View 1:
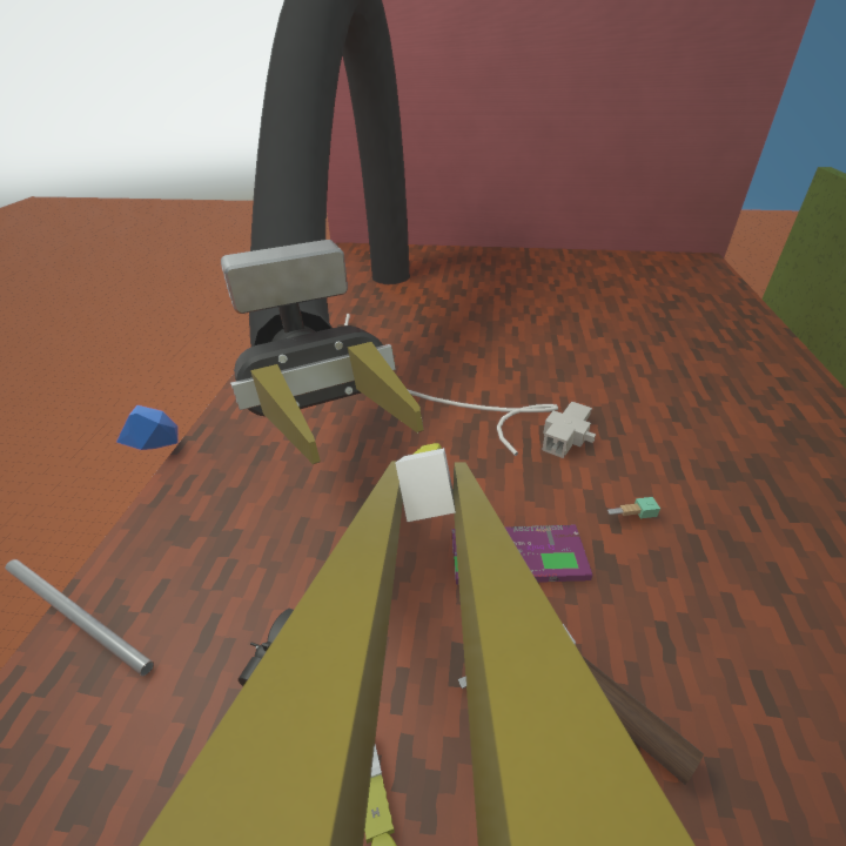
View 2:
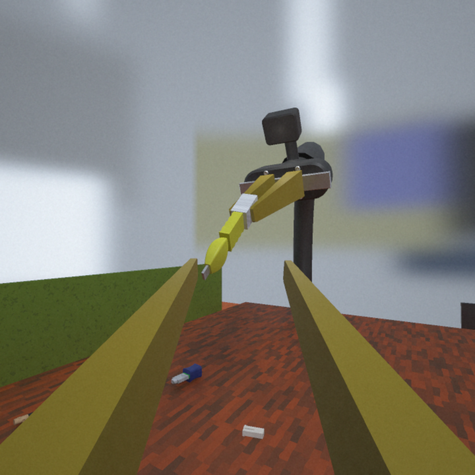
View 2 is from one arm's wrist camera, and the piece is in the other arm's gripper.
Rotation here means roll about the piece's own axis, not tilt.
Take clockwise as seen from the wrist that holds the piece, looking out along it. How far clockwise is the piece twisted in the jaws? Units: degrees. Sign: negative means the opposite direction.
-13
